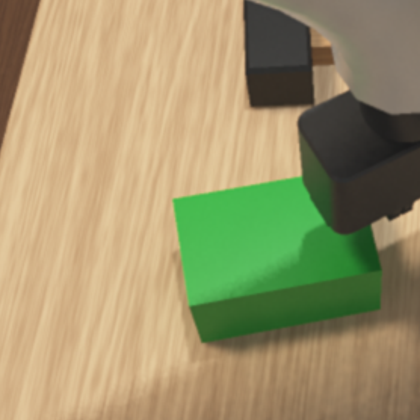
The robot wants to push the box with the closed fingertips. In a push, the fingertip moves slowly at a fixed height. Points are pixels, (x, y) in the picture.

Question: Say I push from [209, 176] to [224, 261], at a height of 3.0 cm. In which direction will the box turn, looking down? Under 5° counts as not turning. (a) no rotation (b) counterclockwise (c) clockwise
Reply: b
